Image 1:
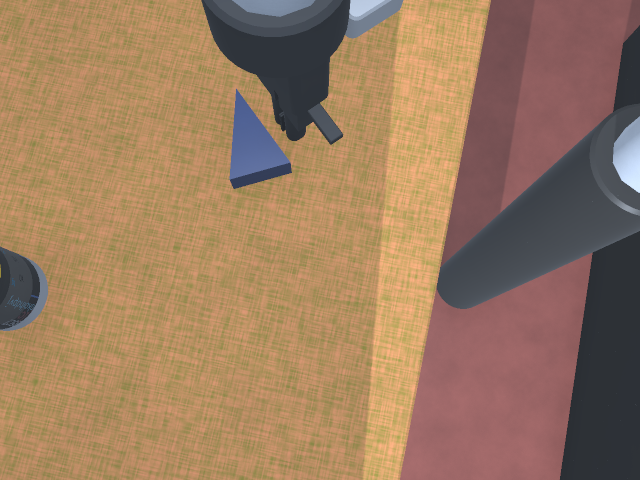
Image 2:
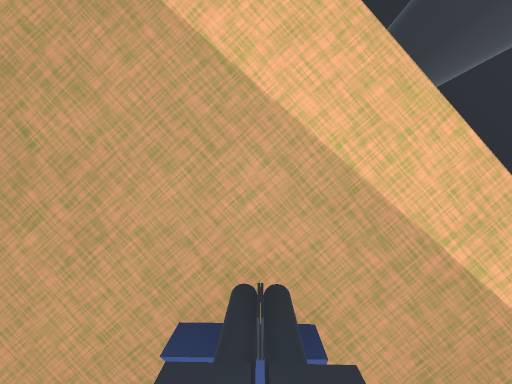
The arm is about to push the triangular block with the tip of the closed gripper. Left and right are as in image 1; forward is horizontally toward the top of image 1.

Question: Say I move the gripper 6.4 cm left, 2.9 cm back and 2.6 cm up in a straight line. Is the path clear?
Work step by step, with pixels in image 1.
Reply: Path of the gripper's tip: (290, 125) to (199, 150)
Height above the table: 1.2 cm to 3.8 cm
After 1.3 cm, a finger hits the triangular block at (272, 141).
Answer: No
